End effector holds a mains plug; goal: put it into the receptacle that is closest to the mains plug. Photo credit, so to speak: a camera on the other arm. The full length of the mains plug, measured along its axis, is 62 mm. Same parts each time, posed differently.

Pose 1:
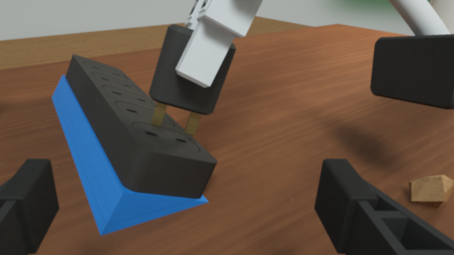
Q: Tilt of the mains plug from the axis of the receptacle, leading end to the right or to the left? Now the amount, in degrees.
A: Right, 4°
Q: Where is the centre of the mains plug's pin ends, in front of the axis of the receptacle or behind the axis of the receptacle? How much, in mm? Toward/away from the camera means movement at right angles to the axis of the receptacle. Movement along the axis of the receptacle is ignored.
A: Behind, 2 mm
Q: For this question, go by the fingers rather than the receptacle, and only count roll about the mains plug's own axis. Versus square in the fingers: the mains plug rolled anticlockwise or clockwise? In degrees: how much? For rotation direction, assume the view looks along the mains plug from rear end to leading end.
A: Clockwise, 1°
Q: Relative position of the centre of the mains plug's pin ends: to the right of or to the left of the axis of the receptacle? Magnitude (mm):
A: Right, 1 mm
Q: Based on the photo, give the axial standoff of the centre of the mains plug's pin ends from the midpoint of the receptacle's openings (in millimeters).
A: 5 mm

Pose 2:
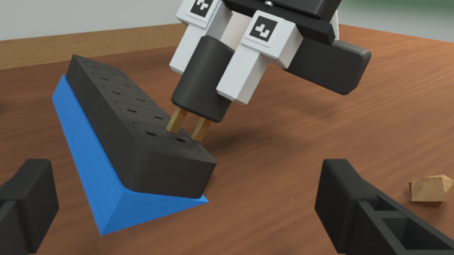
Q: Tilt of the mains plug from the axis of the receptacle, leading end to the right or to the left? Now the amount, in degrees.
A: Left, 4°
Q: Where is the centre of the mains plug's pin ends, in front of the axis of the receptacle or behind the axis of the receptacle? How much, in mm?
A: Behind, 3 mm
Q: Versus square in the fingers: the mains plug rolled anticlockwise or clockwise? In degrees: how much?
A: Clockwise, 19°
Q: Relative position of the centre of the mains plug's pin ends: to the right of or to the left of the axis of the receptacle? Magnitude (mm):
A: Right, 10 mm
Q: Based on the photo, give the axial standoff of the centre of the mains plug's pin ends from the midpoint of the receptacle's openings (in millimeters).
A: 4 mm

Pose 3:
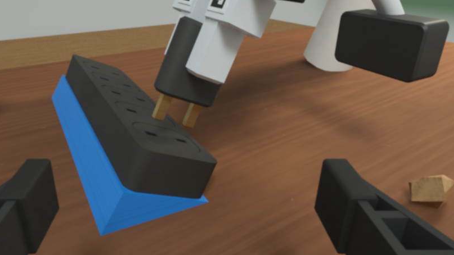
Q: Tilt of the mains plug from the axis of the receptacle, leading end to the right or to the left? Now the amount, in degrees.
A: 0°
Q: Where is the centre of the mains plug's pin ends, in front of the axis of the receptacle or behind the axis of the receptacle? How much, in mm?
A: 0 mm
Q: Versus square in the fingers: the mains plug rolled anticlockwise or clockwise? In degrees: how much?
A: 0°
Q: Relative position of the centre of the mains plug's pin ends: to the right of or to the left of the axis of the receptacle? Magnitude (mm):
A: 0 mm
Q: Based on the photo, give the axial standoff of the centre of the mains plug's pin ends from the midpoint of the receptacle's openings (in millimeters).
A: 10 mm

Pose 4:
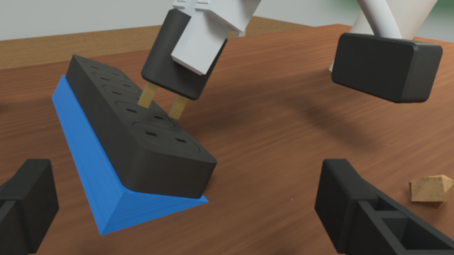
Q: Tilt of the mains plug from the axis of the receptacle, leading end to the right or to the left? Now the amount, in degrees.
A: Left, 3°
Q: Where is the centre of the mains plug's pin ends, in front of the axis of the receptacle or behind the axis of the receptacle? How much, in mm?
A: Behind, 6 mm
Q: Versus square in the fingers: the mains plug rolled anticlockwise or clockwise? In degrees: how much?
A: 0°
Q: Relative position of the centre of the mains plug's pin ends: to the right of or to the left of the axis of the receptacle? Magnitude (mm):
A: Left, 11 mm
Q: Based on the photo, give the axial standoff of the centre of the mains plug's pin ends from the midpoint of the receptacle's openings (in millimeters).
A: 11 mm
